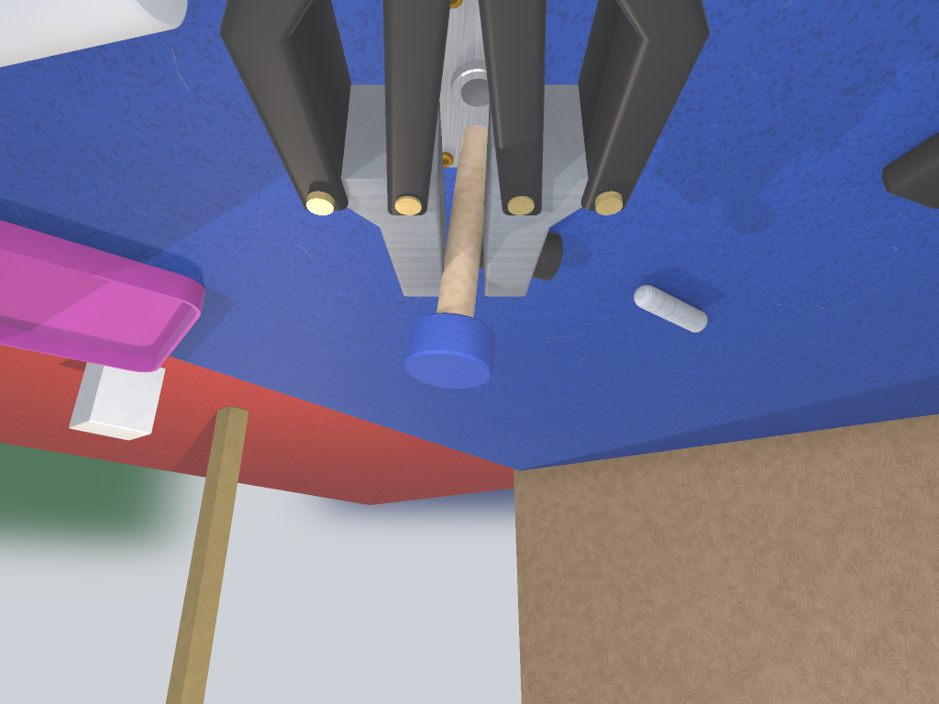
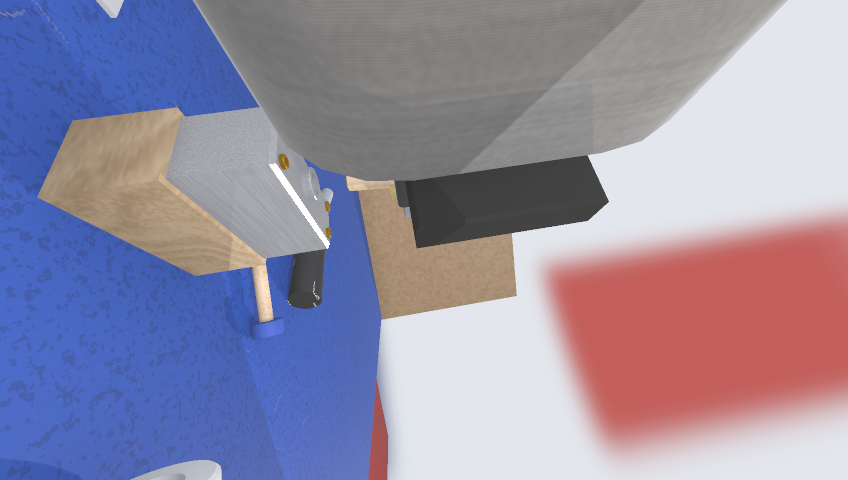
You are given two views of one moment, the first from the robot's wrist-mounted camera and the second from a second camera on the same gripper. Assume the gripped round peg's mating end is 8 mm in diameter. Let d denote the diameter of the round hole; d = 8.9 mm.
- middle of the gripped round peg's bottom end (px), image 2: (348, 181)
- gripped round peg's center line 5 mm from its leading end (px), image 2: (359, 180)
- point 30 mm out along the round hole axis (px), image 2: (387, 173)
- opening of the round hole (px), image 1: (478, 93)
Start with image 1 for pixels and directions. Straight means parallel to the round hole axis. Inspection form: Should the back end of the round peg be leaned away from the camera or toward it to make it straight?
The back end should be leaned 3° away from the camera.
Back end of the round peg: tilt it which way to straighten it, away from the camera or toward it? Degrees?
Away from the camera, 3°
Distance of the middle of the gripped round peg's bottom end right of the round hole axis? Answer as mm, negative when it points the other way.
-0.2
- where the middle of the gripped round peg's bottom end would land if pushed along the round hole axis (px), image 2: (316, 186)
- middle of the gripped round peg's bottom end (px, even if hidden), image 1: (477, 136)
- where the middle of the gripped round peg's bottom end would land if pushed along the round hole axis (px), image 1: (477, 97)
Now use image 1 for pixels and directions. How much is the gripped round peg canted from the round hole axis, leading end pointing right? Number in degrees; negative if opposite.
6
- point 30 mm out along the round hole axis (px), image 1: (479, 185)
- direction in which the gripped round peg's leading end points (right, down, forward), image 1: [0.10, -0.90, 0.43]
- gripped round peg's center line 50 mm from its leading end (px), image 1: (456, 306)
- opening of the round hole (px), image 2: (315, 183)
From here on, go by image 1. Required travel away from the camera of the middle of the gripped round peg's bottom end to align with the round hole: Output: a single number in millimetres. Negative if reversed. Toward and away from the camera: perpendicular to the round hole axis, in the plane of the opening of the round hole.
-1.5
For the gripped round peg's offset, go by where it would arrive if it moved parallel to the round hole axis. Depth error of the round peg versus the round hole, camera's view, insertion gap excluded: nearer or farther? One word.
farther
